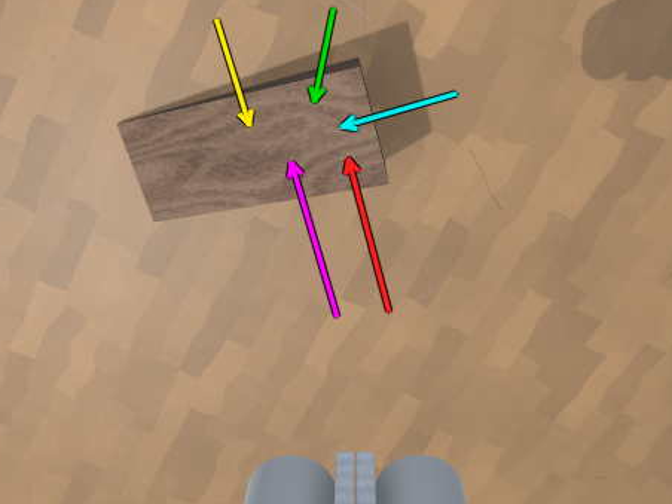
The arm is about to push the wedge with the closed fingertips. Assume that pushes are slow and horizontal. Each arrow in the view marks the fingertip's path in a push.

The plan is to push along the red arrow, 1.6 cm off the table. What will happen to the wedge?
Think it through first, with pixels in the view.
The push goes from (388, 310) to (348, 160).
In the view, it goes mostly up.
The center of mass is at (282, 139).
The push's line passes right of the center of mass.
Pushing up, right of the center of mass, turns it counterclockwise.
Answer: It slides, and turns counterclockwise by about 20° (seen from above).
